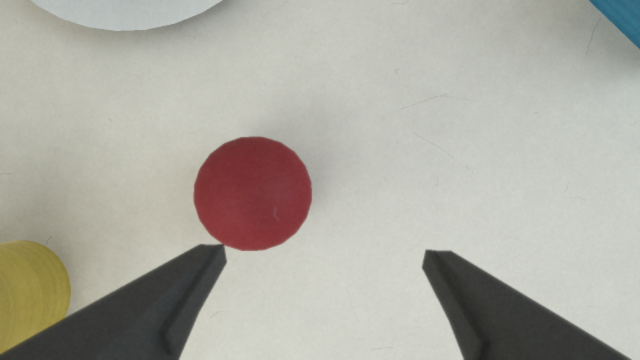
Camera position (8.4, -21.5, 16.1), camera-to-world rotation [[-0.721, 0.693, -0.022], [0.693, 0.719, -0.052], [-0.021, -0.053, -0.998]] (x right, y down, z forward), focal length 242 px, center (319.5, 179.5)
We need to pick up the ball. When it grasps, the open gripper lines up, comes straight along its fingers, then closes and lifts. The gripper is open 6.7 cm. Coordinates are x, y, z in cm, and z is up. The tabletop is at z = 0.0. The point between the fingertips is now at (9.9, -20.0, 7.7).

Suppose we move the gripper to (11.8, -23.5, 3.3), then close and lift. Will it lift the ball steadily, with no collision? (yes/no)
yes

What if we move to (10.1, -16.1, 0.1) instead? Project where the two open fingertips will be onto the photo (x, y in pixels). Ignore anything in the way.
(312, 271) and (417, 273)

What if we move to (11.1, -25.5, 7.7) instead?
(98, 163) and (286, 166)
